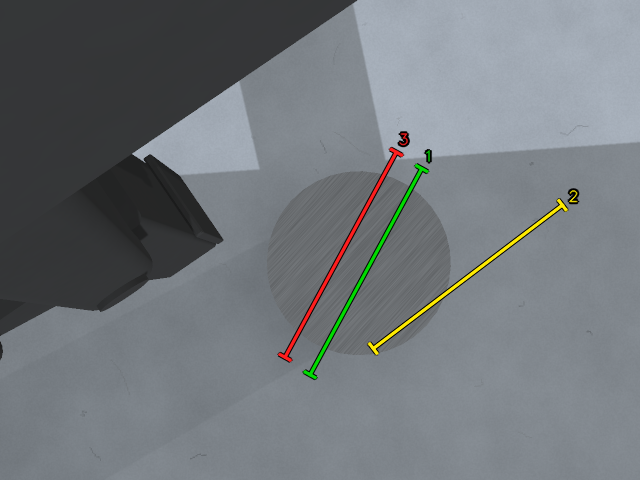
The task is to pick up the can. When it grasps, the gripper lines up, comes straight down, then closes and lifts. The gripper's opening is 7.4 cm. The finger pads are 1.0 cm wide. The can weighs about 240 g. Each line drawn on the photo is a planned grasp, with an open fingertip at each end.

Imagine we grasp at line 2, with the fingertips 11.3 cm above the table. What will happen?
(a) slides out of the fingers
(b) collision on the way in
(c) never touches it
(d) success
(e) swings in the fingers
b
